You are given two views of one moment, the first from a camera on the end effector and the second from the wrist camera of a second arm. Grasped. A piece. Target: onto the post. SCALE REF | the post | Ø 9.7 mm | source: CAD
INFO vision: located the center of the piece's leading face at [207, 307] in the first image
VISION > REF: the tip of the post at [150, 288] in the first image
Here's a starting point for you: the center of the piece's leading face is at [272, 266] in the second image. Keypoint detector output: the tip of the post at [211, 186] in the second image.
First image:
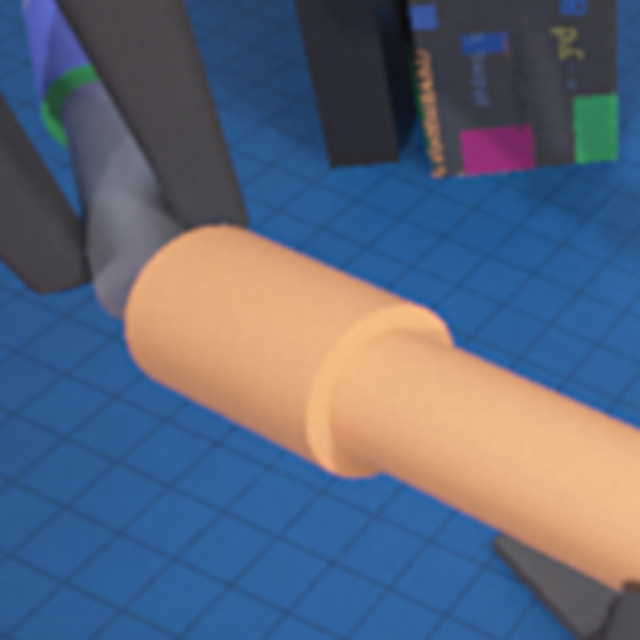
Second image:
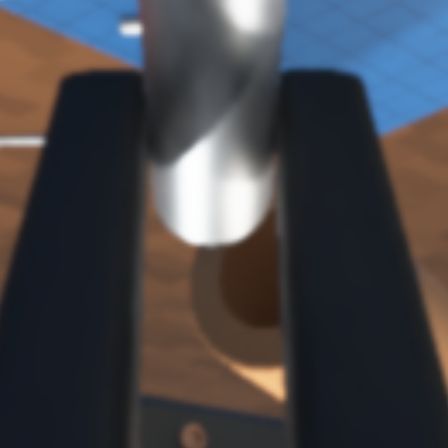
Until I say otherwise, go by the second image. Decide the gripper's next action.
Swing the piece's rear end 31° left, pivoting on its leading end. Move the piece 5.3 mm left and 2.3 mm farther from the camera. Then slide it straight on.

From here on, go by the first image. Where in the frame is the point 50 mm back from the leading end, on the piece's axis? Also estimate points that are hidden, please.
[598, 494]

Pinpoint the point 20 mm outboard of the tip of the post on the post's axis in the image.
[180, 410]

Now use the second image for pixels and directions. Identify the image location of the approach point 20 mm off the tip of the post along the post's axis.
[211, 287]

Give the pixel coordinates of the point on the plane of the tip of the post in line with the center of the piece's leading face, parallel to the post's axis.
[276, 216]

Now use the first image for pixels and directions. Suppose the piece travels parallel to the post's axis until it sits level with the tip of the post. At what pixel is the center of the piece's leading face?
[192, 253]
